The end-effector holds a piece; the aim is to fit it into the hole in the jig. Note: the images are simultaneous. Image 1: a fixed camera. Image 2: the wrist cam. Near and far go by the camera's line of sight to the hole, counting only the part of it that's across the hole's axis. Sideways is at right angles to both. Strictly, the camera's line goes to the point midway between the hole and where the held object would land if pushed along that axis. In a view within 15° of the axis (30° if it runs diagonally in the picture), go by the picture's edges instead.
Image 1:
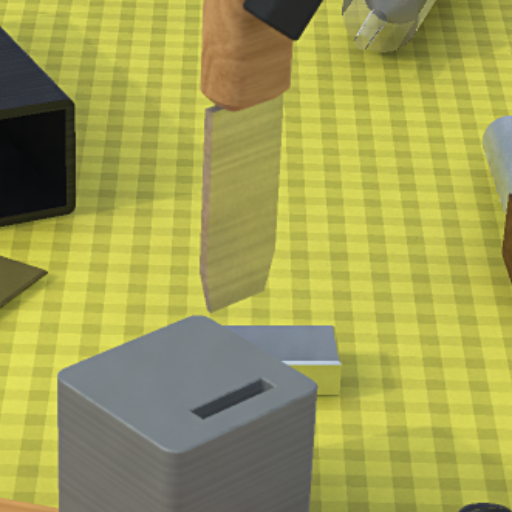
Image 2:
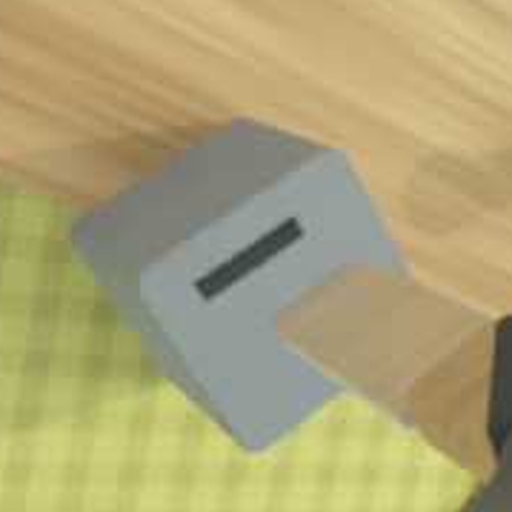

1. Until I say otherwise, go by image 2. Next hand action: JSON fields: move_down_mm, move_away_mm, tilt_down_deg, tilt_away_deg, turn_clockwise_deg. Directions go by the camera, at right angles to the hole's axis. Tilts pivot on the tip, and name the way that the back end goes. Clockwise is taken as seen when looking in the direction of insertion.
{"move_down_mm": 0.3, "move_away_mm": -0.1, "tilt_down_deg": 0, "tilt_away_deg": 0, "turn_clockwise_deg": 0}
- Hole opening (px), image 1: (233,397)
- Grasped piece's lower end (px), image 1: (235,300)
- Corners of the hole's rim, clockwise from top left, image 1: (190,409), (262,377), (275,385), (203,418)
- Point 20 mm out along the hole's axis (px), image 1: (237,300)
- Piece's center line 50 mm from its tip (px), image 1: (248,30)
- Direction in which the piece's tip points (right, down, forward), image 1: [-0.05, 0.83, 0.56]
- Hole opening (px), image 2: (250,259)
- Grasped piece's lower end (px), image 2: (311,291)
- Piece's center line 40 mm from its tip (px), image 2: (471,384)
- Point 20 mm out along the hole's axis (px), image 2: (309,293)
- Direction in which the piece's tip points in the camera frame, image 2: [-0.57, -0.24, 0.79]
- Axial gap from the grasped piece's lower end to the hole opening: 20.0 mm
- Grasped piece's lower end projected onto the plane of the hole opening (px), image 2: (252,257)
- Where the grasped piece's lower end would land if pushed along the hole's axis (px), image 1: (231,398)
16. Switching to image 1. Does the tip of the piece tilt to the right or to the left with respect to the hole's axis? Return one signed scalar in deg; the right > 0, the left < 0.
0
